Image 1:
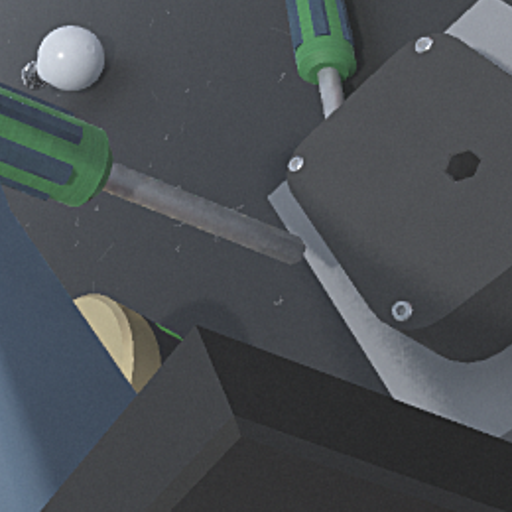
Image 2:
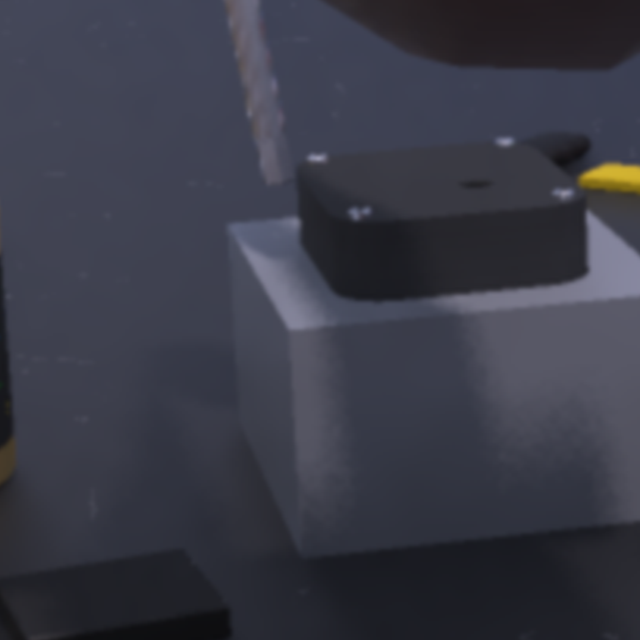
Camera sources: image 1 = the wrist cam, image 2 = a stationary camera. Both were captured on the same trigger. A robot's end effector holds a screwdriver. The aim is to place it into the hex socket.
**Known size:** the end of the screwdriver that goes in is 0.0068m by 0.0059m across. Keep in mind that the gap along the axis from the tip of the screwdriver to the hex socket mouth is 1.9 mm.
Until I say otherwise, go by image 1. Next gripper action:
Tilt the screwdriver's back end 8° toward the top of the picture and 2° nearer to the camera, pivoting on its tip. Shift the screwdriver 34.7 mm toward the top of the picture and 19.3 mm nearer to the camera. Then slide it straight in.
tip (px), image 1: (296, 251)
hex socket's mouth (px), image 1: (461, 164)
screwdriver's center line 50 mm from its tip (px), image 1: (110, 176)
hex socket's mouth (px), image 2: (476, 183)
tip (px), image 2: (279, 181)
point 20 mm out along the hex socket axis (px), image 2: (472, 86)
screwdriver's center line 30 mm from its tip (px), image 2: (249, 39)
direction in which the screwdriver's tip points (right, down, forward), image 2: [0.20, 0.96, 0.19]
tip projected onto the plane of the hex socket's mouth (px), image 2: (280, 190)
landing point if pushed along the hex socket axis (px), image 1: (302, 254)

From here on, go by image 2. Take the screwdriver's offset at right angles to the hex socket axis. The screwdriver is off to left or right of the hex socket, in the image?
Left

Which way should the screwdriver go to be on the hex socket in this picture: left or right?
right

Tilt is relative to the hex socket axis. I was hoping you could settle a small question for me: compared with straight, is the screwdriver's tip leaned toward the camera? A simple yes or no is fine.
No

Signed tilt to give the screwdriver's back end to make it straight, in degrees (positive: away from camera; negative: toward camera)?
+2°
